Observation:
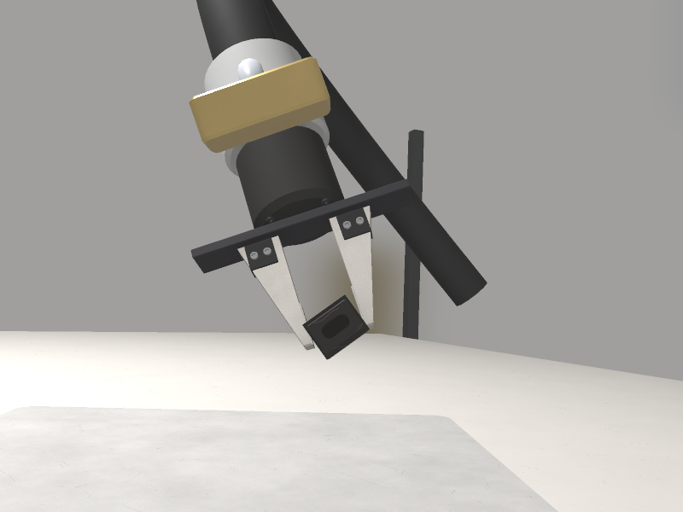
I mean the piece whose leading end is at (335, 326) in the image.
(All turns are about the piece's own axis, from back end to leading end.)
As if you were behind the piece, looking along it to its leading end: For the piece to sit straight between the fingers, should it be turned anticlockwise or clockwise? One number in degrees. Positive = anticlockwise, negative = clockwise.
17.2
